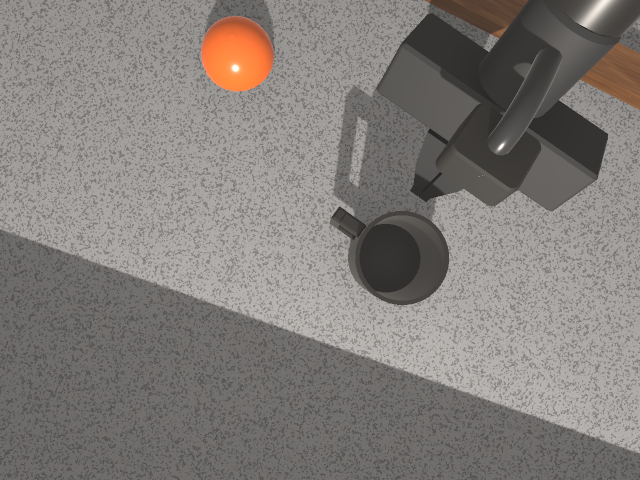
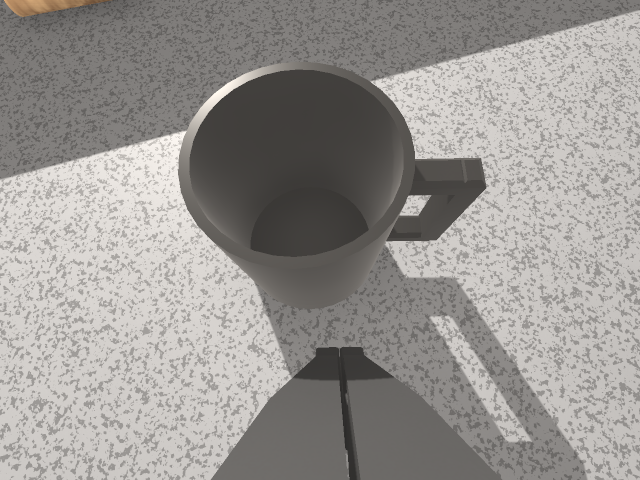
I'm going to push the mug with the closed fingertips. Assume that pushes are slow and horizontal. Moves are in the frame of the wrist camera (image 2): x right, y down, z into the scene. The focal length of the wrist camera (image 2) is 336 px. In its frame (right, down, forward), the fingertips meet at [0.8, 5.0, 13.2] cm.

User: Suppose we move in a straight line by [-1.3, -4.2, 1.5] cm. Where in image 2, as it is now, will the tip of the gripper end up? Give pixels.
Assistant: [308, 256]

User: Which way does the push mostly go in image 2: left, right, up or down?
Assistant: up

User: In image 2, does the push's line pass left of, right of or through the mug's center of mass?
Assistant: Left of it

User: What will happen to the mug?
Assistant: It slides, and turns clockwise by about 10° (seen from above).
